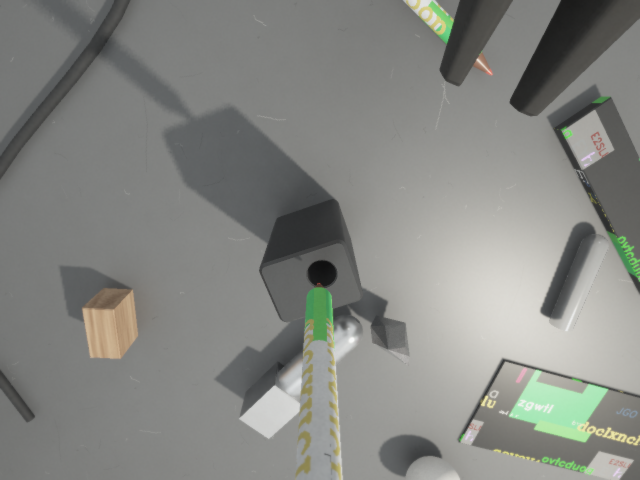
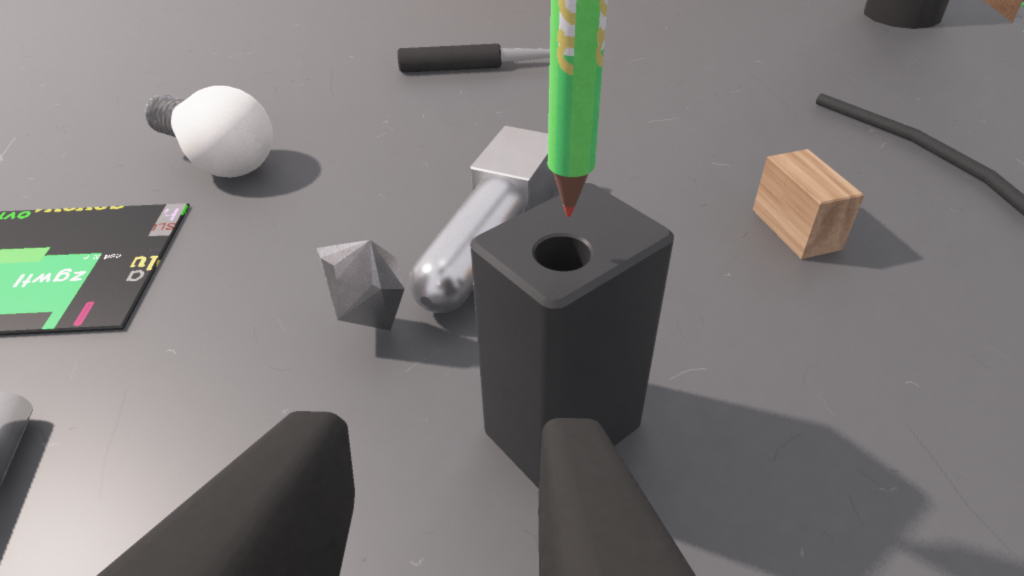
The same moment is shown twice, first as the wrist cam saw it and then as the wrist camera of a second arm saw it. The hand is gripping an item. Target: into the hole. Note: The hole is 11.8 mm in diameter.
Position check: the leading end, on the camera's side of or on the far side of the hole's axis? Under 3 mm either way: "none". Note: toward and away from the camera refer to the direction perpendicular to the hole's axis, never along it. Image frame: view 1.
none
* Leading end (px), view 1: (319, 283)
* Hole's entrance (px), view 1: (321, 274)
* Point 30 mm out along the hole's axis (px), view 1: (322, 311)
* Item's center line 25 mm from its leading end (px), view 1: (319, 317)
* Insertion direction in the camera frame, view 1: [0.01, -0.35, 0.94]
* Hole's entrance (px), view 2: (562, 251)
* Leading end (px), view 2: (568, 215)
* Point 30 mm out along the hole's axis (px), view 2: (568, 121)
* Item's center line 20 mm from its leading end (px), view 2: (573, 125)
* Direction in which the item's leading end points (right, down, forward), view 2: [0.02, 0.74, 0.67]
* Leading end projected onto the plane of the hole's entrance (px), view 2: (567, 250)
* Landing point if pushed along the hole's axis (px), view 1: (319, 274)
